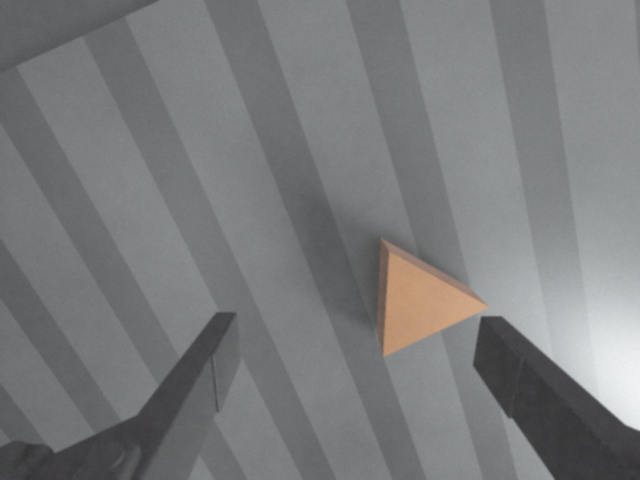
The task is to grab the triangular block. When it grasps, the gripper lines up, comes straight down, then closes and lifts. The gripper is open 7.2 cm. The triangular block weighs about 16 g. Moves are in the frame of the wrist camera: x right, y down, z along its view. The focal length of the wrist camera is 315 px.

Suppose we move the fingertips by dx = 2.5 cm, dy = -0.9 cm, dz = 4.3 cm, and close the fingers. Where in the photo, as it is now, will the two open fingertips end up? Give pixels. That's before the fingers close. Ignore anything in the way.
(319, 287) and (484, 289)

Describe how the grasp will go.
It's held firmly, and lifts cleanly.
